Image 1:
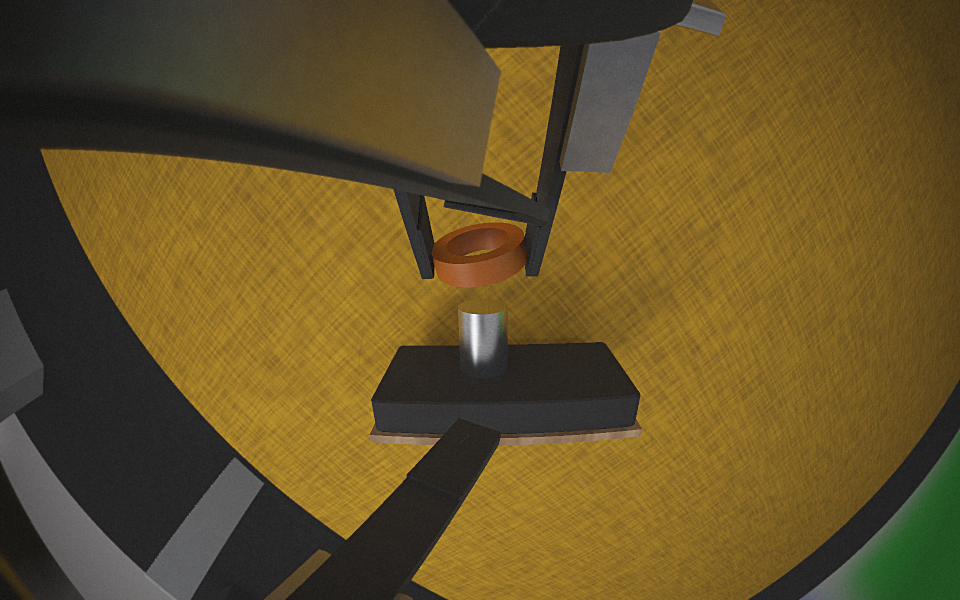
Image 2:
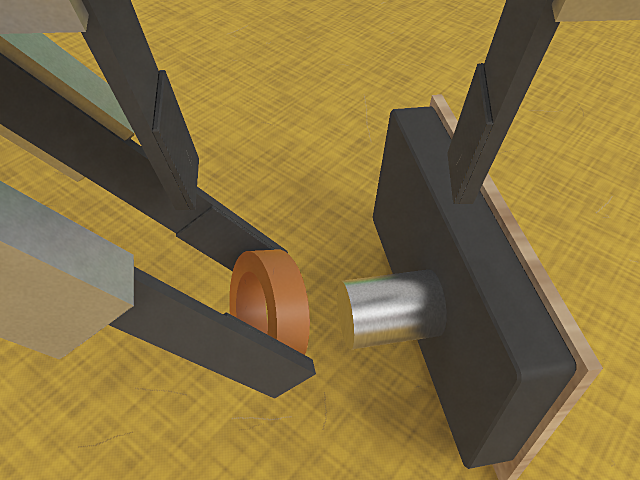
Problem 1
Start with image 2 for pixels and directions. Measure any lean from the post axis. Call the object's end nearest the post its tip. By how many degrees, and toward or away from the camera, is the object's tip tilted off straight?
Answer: 18 degrees, away from the camera.
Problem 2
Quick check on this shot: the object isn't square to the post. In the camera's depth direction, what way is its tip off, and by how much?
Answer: Away from the camera, 18°
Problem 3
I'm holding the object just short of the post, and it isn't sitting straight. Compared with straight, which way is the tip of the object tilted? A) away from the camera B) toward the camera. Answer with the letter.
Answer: A
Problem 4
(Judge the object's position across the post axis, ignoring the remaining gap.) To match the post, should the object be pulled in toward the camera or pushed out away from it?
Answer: Pushed out
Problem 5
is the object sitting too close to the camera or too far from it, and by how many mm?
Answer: too close to the camera, 6 mm
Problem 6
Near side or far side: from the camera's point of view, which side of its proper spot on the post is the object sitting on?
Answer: Near side
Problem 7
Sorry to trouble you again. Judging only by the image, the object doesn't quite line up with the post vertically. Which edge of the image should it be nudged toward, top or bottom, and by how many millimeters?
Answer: Bottom, 4 mm
